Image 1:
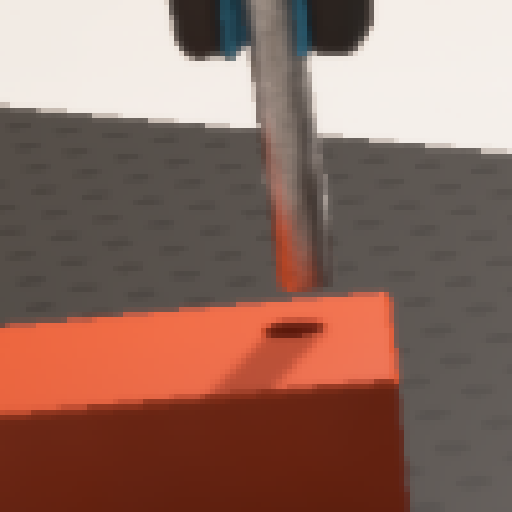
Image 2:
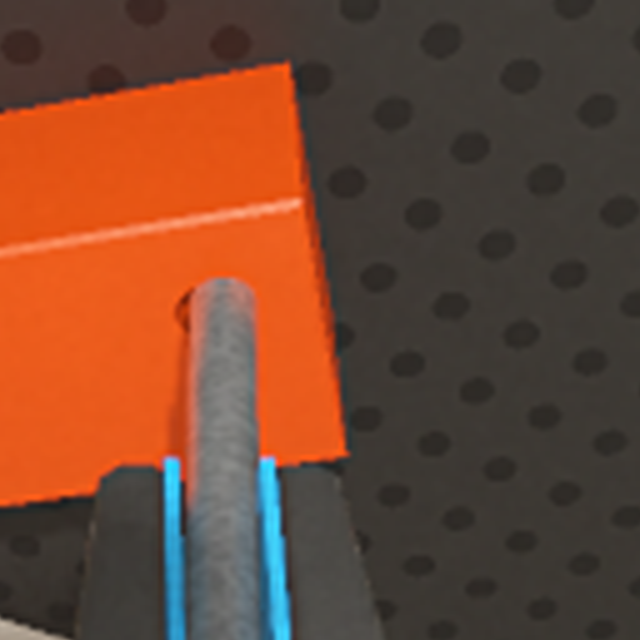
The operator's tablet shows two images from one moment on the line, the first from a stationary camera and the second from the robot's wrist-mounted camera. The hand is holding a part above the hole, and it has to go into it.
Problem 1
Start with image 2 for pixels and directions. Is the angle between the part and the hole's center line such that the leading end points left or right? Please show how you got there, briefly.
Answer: Leading end at [223, 303]
30 mm back along its center line: [222, 530]
If it were straight, that would be at [232, 521]
The difference has a component of 10.3 px left
At about 11.86 px/mm, that's 10.3 / 11.86 = 0.9 mm
Its back end leans asin(0.9 / 30) = 2° that way, so its leading end points right
Answer: Right
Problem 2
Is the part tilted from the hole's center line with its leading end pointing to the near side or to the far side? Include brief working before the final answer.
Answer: Leading end at [223, 303]
30 mm back along its center line: [222, 530]
If it were straight, that would be at [232, 521]
The difference has a component of 9.1 px to the far side
At about 8.39 px/mm, that's 9.1 / 8.39 = 1.1 mm
Its back end leans asin(1.1 / 30) = 2° that way, so its leading end points to the near side
Answer: Near side
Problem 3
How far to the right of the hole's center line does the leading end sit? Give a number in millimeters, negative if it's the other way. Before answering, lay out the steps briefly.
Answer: Leading end at [223, 303], hole at [209, 314]
Gap along the axis ≈ 3.9 mm
Pushed straight in, it lands at [222, 278]
Its miss has a component of 14.7 px right
Scale that way ≈ 10.25 px/mm
Offset = 14.7 / 10.25 = 1.4 mm
Answer: +1.4
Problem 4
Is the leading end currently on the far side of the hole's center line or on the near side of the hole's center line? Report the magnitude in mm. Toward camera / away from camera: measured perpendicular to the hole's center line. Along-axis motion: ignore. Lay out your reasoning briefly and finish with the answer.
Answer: Image 2: leading end at [223, 303], hole at [209, 314]
Image 1: leading end at [307, 281], hole at [292, 328]
Let g be the gap along the axis, d the offset away from image 2's camera, and s the offset to the right in image 2
s ≈ 1.4 mm
In image 2 it looks -1.0 mm out along the axis: 0.62 g + 0.79 d = -1.0
In image 1 it looks 4.9 mm out along the axis: 0.96 g - 0.28 d - 0.05 s = 4.9
Solving: g = 3.9 mm, d = -4.3 mm
Answer: Near side, 4.3 mm
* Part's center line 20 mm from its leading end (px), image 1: [285, 105]
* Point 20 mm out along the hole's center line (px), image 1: [276, 150]
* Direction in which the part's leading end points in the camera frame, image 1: [0.13, 0.92, 0.37]
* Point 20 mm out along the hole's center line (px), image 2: [213, 449]
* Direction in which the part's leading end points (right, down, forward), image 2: [0.04, -0.74, 0.68]
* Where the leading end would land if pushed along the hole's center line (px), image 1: [310, 316]
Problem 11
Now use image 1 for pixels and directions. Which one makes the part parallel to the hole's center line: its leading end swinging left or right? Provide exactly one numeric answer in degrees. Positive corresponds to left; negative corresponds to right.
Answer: +2
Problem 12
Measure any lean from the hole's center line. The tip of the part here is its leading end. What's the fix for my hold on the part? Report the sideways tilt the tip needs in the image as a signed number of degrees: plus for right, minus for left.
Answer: -2°
